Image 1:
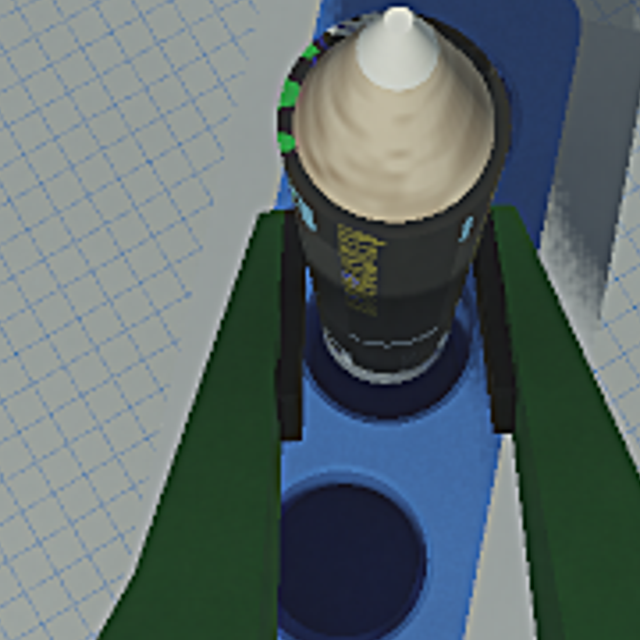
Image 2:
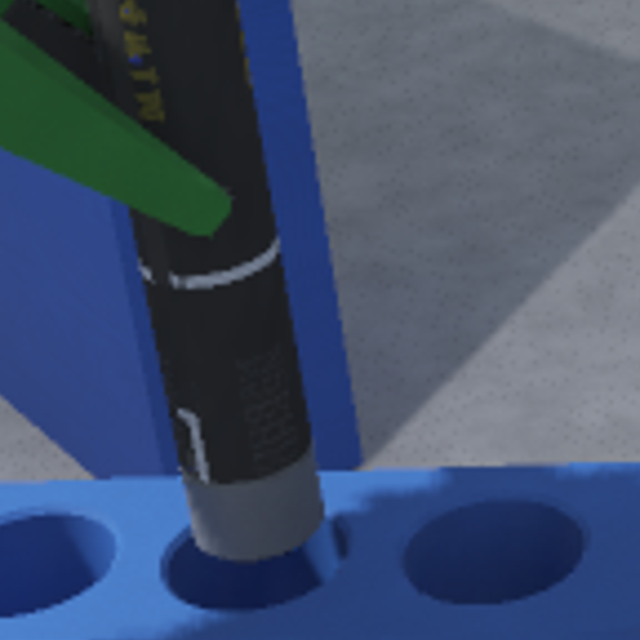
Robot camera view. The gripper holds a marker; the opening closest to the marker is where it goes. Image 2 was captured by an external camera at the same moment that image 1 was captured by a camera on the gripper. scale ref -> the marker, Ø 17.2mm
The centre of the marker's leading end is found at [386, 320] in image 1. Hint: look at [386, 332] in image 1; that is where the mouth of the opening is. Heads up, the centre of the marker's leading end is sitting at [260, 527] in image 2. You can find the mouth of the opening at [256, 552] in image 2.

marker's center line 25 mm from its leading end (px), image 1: [387, 291]

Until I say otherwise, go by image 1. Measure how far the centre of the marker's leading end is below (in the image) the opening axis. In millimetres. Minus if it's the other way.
-1.1

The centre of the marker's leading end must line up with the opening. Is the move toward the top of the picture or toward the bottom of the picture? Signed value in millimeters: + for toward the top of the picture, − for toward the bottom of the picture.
-1.1

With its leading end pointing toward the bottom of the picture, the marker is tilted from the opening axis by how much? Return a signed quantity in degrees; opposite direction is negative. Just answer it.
0
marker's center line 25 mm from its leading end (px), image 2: [229, 361]
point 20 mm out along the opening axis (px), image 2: [232, 422]
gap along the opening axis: 3.6 mm
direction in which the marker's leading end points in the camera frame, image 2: [0.10, 0.91, 0.40]
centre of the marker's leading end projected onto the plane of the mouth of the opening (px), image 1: [385, 324]
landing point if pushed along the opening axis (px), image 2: [264, 550]
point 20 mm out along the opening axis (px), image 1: [388, 310]
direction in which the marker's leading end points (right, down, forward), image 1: [-0.07, 0.17, 0.98]
